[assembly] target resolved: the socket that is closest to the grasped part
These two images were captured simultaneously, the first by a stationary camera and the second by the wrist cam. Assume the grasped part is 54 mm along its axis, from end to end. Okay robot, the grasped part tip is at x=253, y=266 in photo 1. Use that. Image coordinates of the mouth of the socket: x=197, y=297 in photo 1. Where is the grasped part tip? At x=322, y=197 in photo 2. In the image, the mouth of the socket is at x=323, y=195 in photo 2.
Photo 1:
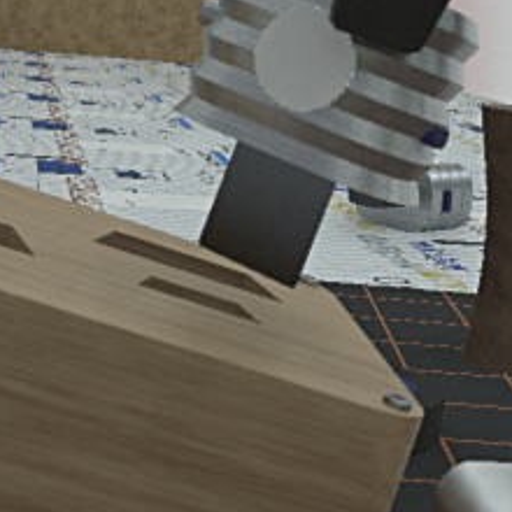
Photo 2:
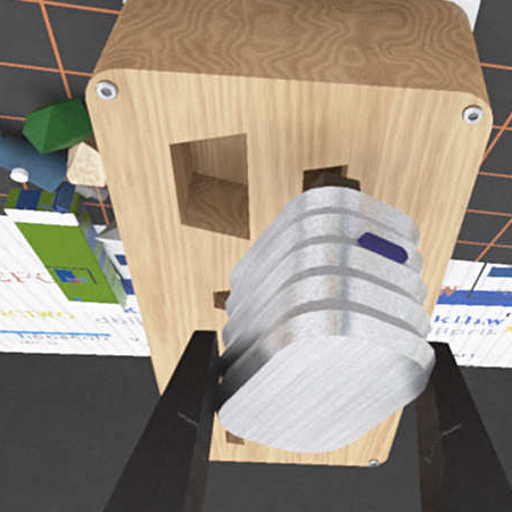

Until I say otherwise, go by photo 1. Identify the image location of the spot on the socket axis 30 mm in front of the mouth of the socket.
x=255, y=136
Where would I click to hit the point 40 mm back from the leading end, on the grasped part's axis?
x=335, y=55
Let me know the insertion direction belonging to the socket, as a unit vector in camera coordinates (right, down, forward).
[-0.33, 0.94, 0.01]
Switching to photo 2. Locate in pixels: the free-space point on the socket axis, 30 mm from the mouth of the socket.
x=320, y=289
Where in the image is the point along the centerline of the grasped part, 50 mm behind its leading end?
x=319, y=382
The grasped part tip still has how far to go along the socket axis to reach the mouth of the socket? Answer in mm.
8.1 mm
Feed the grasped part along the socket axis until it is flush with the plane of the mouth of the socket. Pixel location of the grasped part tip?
x=323, y=174
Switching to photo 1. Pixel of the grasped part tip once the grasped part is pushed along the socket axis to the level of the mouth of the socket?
x=237, y=309
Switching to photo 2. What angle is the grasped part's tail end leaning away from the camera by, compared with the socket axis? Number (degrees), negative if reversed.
-1.6
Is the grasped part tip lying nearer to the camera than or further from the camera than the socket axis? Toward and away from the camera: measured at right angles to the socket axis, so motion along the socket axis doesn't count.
Nearer
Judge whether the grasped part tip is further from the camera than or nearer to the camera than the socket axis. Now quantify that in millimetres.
Nearer, 7.5 mm
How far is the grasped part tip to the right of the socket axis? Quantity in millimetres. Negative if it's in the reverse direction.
-0.2
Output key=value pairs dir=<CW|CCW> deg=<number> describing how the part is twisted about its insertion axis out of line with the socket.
dir=CW deg=28.6
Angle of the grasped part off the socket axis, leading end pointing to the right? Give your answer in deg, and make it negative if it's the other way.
-0.8
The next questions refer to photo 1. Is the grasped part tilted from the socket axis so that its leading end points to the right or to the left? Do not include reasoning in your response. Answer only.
Left
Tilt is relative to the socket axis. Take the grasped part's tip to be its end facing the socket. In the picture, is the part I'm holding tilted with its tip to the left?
Yes
